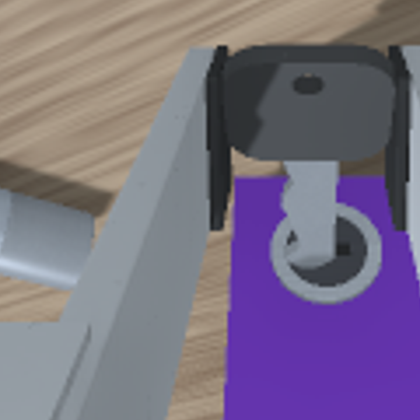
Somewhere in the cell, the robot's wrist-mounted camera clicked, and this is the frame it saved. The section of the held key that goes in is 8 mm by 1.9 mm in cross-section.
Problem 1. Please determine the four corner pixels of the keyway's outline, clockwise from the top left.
(302, 243), (350, 244), (350, 255), (302, 255)
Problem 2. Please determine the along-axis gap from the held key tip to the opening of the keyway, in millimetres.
6.4
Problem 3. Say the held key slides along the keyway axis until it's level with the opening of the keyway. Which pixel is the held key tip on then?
(308, 279)
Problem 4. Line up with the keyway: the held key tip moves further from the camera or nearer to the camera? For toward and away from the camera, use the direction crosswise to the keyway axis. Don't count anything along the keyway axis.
further
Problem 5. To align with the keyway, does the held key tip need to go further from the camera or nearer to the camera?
further
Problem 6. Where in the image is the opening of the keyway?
(326, 249)
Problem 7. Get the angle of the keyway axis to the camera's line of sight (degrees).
28
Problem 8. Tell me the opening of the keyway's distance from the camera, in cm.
17.0 cm
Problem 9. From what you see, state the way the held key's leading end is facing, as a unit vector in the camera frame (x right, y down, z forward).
[0.02, 0.56, 0.83]
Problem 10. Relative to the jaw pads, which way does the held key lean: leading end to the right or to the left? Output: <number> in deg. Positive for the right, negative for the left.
0
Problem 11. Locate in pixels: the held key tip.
(308, 262)
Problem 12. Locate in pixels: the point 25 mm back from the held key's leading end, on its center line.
(308, 181)
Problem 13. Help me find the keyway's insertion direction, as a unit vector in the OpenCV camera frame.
[0.02, 0.56, 0.83]
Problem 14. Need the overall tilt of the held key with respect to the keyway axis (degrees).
0
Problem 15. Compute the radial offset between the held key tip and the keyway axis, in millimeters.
6.5
